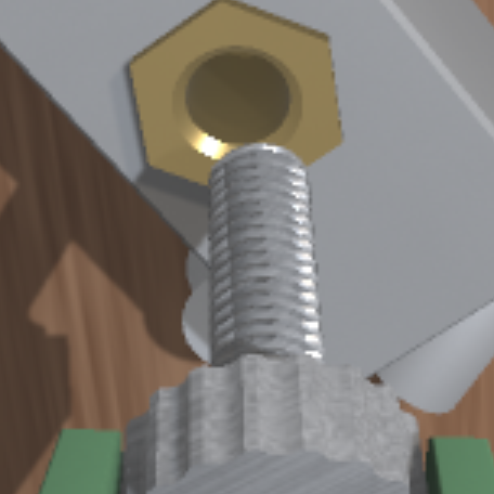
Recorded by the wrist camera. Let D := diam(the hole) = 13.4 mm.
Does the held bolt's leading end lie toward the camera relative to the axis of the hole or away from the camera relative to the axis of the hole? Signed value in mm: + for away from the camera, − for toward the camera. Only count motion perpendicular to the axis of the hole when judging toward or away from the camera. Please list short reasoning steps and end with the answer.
Tip at (259, 178), hole at (237, 104)
Gap along the axis ≈ 15.8 mm
Pushed straight in, it lands at (262, 113)
Its miss has a component of 6.7 px away from the camera
Scale that way ≈ 6.97 px/mm
Offset = 6.7 / 6.97 = 1.0 mm
=> 1.0
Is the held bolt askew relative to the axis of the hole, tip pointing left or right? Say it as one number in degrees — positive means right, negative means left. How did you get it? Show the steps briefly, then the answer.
Tip at (259, 178)
30 mm back along its center line: (268, 383)
If it were straight, that would be at (250, 338)
The difference has a component of 20.8 px right
At about 10.07 px/mm, that's 20.8 / 10.07 = 2.1 mm
Its tail end leans asin(2.1 / 30) = 4° that way, so its tip points left
=> -4
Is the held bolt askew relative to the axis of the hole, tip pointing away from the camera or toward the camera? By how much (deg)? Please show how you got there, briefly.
Tip at (259, 178)
30 mm back along its center line: (268, 383)
If it were straight, that would be at (250, 338)
The difference has a component of 47.5 px away from the camera
At about 8.25 px/mm, that's 47.5 / 8.25 = 5.8 mm
Its tail end leans asin(5.8 / 30) = 11° that way, so its tip points toward the camera
=> Toward, 11°
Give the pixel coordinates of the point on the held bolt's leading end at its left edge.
(209, 177)
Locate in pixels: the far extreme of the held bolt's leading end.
(255, 214)
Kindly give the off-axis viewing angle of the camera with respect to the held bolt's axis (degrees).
43°
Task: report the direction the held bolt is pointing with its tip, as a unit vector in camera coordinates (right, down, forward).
[-0.06, -0.55, 0.83]
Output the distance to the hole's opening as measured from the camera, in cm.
19.0 cm
